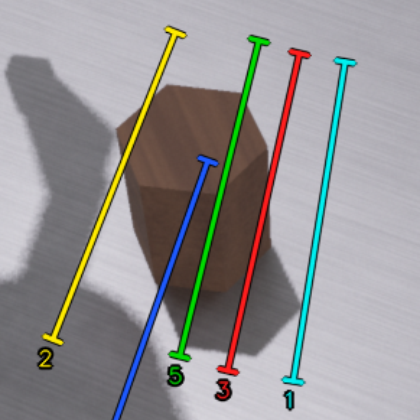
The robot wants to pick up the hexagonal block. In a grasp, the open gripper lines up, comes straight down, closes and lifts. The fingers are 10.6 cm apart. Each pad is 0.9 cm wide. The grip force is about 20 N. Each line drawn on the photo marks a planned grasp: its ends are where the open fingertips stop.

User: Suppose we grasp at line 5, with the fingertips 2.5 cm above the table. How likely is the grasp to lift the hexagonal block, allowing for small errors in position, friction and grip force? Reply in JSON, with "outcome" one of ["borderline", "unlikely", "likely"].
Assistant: {"outcome": "likely"}
